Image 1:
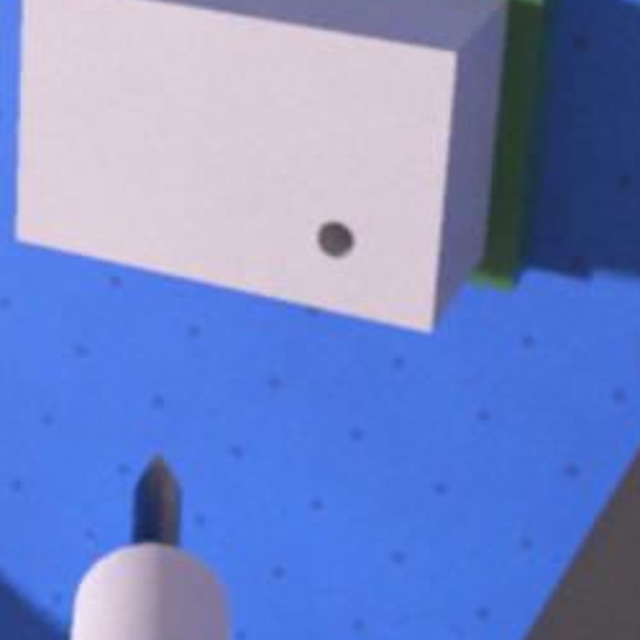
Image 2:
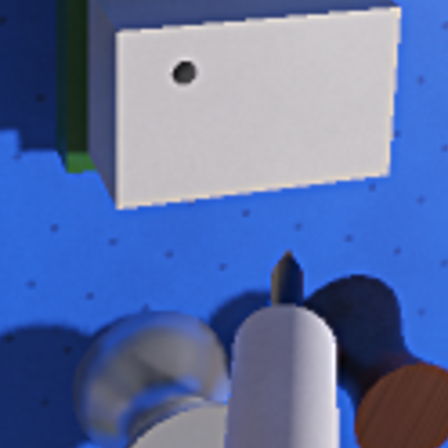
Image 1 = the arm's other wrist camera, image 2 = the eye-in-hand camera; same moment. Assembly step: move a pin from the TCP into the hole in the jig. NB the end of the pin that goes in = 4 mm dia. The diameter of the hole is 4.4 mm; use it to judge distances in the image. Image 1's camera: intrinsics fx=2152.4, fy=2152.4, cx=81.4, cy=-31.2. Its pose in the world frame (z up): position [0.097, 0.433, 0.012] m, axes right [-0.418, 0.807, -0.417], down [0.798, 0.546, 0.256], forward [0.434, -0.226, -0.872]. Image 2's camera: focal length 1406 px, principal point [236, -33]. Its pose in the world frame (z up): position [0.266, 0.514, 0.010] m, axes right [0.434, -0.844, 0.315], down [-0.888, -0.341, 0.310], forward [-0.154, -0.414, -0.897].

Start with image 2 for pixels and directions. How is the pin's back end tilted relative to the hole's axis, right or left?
Left

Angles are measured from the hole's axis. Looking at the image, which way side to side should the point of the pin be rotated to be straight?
Left

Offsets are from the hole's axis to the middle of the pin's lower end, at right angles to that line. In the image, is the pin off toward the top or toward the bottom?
Bottom

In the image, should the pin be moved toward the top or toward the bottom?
Top
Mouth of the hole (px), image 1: [335, 240]
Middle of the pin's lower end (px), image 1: [159, 455]
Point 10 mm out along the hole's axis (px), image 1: [305, 274]
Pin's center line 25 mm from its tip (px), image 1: [152, 628]
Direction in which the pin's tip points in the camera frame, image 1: [0.05, -0.30, 0.95]
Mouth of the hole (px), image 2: [184, 73]
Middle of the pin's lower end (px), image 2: [288, 251]
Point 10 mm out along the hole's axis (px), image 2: [202, 96]
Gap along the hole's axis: 55 mm
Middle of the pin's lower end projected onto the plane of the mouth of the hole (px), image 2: [172, 87]
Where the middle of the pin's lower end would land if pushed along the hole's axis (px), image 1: [356, 224]

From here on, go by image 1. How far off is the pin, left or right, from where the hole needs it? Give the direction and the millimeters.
2 mm right

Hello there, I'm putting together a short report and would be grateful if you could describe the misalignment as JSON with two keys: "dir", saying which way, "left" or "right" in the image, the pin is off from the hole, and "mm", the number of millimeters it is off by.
{"dir": "right", "mm": 2}
